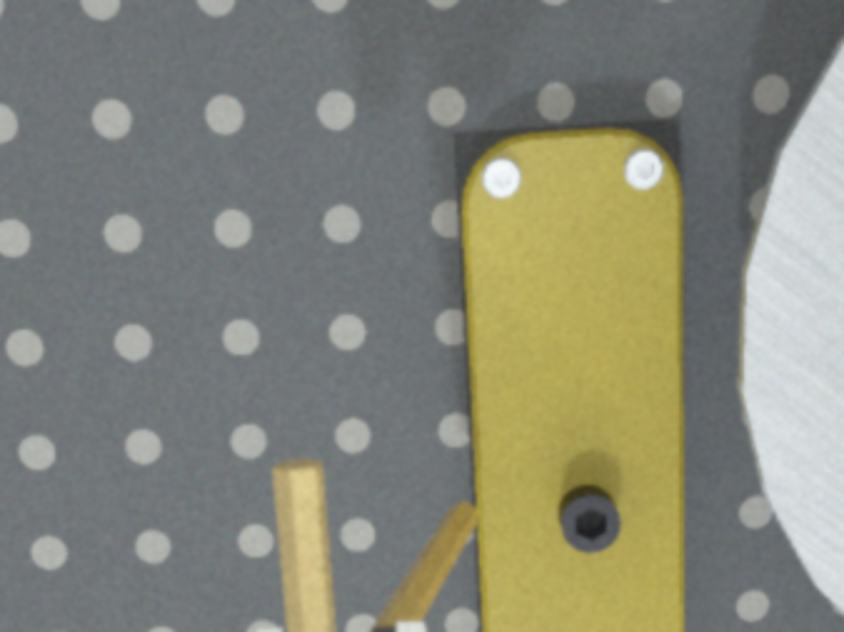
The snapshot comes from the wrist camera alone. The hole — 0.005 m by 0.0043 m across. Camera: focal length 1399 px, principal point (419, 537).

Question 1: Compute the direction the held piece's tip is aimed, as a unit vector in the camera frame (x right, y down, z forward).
[0.20, -0.29, 0.93]

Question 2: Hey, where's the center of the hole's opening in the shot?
(591, 524)

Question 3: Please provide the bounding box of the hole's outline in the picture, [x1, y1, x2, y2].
[575, 508, 606, 540]

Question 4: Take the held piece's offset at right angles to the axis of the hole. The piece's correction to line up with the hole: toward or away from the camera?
Away

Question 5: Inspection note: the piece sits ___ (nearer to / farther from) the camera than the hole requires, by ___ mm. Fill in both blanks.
Nearer to, 5 mm

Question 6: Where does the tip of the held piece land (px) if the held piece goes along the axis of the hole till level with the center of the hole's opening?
(464, 513)

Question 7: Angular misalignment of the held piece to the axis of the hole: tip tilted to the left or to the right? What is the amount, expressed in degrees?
11° right

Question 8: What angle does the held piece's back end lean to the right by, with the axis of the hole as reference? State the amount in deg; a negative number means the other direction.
-11

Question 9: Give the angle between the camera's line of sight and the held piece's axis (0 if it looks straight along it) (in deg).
19

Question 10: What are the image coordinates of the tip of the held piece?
(464, 514)

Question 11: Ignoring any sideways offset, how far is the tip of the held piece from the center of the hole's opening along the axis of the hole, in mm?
0 mm

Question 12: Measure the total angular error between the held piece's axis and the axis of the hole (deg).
11
